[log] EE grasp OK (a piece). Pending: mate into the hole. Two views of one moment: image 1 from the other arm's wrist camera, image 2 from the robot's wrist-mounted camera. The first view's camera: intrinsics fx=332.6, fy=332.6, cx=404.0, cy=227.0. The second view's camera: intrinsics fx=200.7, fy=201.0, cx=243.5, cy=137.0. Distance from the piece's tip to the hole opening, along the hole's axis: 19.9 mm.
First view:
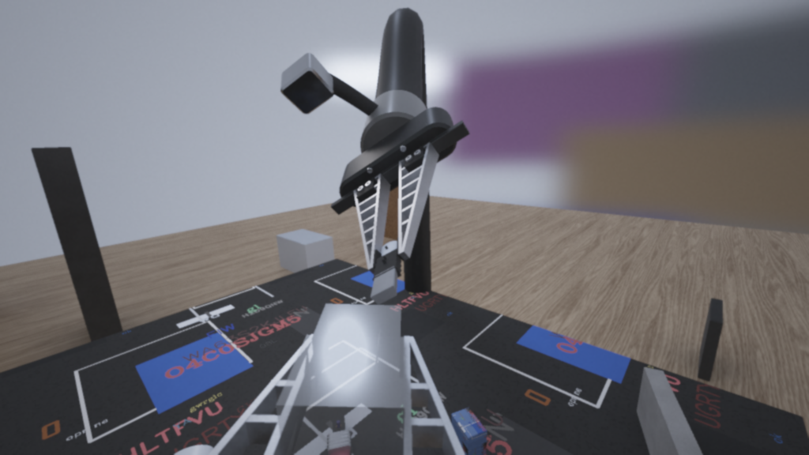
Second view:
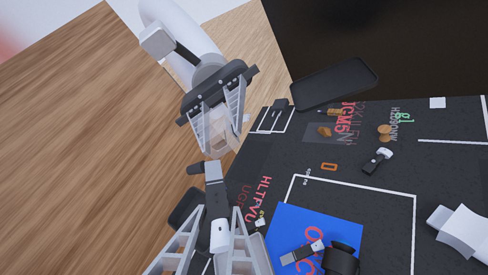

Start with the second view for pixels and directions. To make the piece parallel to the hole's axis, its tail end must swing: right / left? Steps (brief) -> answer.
Tip at (212, 162)
50 mm back along its center line: (219, 221)
If it were straight, that would be at (215, 219)
The difference has a component of 3.5 px right
At about 1.71 px/mm, that's 3.5 / 1.71 = 2.0 mm
Its tail end leans asin(2.0 / 50) = 2° that way, so its tip points left
So: Left

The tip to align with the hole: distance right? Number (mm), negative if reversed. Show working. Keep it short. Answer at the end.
Tip at (212, 162), hole at (220, 145)
Gap along the axis ≈ 19.9 mm
Pushed straight in, it lands at (211, 147)
Its miss has a component of 8.5 px left
Scale that way ≈ 1.16 px/mm
Offset = 8.5 / 1.16 = 7.3 mm
So: 7.3

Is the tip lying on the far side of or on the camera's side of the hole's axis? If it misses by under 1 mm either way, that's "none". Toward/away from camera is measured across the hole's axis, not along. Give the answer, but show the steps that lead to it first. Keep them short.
The second view: tip at (212, 162), hole at (220, 145)
The first view: tip at (384, 295), hole at (364, 327)
Let g be the gap along the axis, d the offset away from the second view's camera, and s the offset to the right in the second view
s ≈ -7.4 mm
In the second view it looks 12.9 mm out along the axis: 0.6 g + 0.8 d + 0.03 s = 12.9
In the first view it looks 15.0 mm out along the axis: 0.6 g - 0.58 d - 0.55 s = 15.0
Solving: g = 19.8 mm, d = 1.6 mm
So: Far side

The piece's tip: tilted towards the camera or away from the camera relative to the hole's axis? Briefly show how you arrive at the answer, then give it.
If it were straight, the piece would be seen about 41° from end-on
It's seen about 44° from end-on
Its tail end leans 44 - 41 = 3° away from the camera, so its tip points towards the camera
So: Towards

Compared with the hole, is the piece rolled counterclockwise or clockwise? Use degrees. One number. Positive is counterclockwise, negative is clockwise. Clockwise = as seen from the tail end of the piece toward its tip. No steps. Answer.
-31

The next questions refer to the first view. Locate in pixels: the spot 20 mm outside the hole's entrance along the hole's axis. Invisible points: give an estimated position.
(369, 300)

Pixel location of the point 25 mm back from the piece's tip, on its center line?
(387, 273)

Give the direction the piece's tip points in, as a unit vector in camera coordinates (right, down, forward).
[0.00, 0.27, -0.96]

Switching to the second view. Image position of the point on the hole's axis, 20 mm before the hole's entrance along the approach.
(221, 160)

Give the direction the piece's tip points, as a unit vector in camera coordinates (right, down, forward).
[-0.20, -0.60, 0.77]

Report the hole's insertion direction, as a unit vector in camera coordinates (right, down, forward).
[-0.16, -0.56, 0.81]

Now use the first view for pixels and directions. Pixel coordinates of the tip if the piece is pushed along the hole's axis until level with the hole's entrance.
(381, 322)
